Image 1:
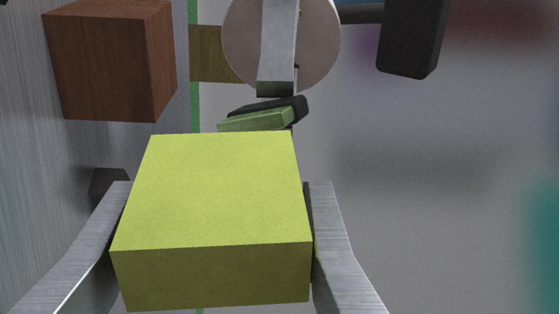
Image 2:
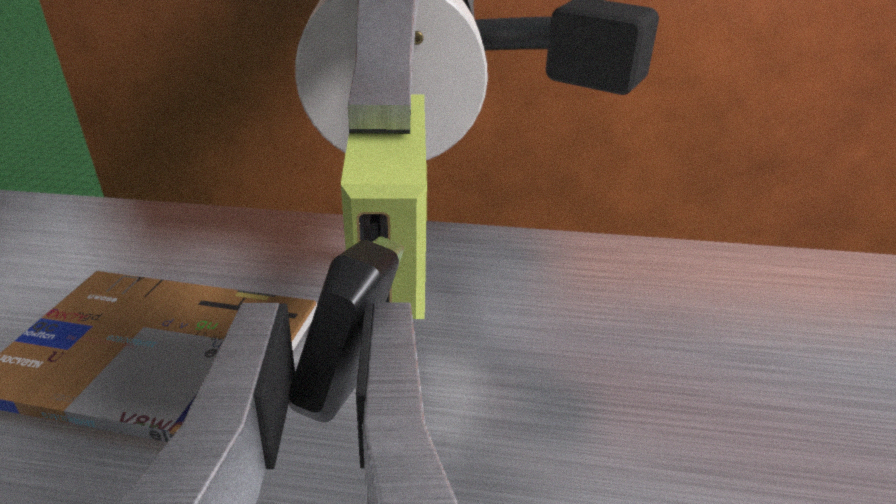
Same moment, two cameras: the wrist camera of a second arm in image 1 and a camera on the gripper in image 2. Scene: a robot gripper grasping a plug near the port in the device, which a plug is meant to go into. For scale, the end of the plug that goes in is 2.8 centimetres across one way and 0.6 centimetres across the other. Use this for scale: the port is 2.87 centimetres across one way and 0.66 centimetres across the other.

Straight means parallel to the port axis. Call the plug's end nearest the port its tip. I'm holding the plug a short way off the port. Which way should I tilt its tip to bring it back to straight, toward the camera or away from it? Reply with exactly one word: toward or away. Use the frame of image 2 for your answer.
toward
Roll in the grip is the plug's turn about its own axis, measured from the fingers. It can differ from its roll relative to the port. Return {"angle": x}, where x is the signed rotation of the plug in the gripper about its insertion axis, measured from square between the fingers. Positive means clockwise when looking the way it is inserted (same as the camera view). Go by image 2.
{"angle": 19}
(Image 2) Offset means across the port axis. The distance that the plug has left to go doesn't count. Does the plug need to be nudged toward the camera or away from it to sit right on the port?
Away from it
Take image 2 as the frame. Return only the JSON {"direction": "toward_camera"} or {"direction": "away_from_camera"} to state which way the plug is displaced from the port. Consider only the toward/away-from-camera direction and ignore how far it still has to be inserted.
{"direction": "toward_camera"}
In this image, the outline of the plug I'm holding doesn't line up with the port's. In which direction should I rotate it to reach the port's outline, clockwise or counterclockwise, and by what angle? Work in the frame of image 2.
Counterclockwise, 16°.
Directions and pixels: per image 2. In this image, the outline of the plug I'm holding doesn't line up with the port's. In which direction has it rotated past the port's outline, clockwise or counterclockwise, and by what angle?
Clockwise, 16°.
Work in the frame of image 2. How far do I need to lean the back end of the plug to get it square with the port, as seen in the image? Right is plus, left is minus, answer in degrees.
14°
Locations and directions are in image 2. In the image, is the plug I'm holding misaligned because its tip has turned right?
Yes
